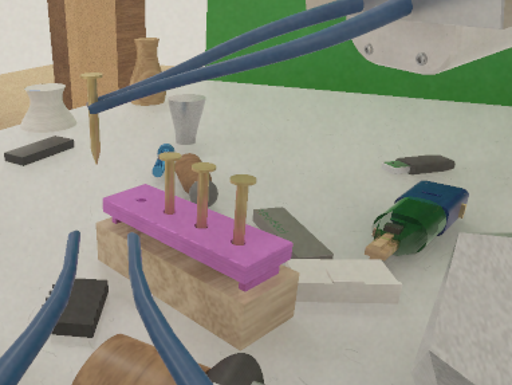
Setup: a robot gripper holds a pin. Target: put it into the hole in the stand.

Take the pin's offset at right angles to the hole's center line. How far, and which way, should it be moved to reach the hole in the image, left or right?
19.0 mm right

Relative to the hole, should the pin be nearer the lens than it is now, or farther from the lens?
Farther

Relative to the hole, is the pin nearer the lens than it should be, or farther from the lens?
Nearer
